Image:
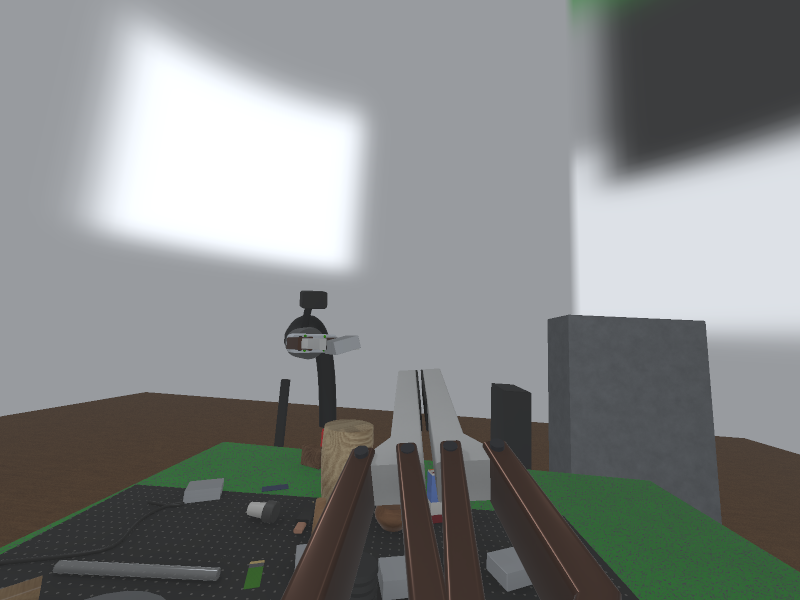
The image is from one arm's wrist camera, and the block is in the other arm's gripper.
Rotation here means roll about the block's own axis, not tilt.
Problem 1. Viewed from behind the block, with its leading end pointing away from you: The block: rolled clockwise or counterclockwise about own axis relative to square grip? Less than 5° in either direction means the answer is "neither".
Clockwise

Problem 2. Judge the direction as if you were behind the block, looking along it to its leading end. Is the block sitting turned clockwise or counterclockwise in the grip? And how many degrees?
Clockwise, 16°

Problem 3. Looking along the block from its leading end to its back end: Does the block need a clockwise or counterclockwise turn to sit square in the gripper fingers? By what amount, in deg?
Clockwise, 16°

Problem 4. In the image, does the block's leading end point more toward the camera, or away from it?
Toward
